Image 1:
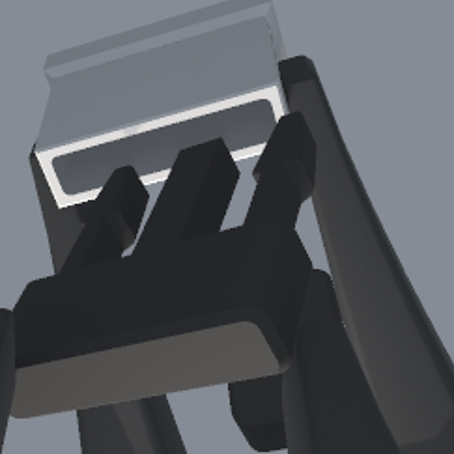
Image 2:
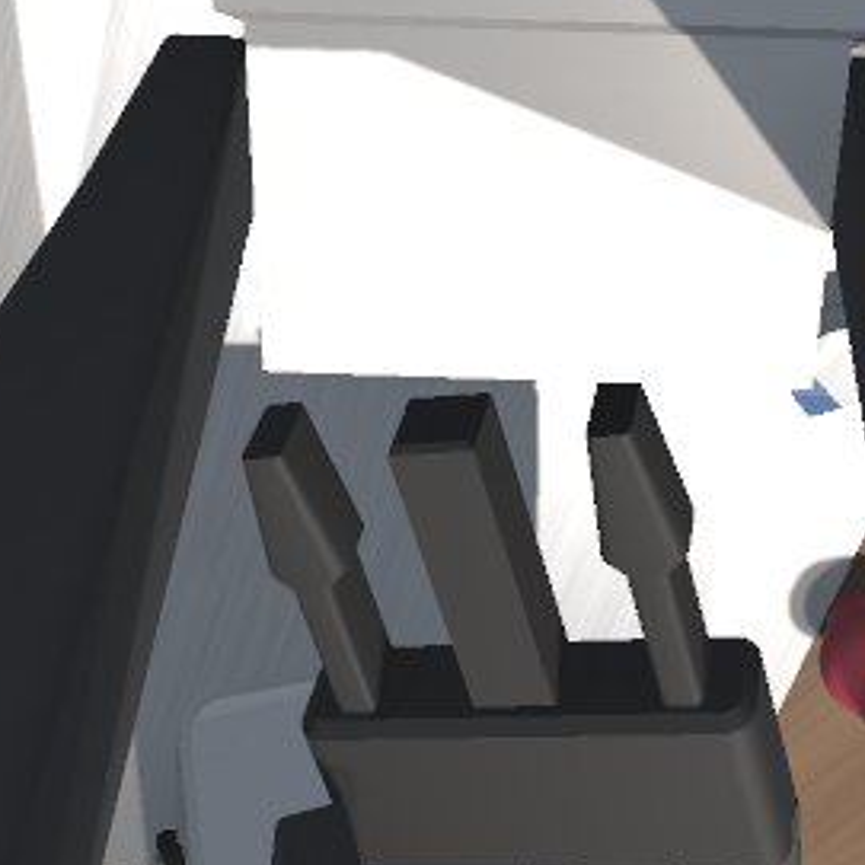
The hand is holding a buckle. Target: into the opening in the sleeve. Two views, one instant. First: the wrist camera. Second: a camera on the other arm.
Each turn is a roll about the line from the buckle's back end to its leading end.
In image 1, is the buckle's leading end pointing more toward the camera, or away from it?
Away
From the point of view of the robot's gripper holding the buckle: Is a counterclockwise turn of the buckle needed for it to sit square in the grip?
No
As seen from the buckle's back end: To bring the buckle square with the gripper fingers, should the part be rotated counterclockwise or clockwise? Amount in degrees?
Clockwise, 30°
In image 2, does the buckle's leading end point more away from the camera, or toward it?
Toward
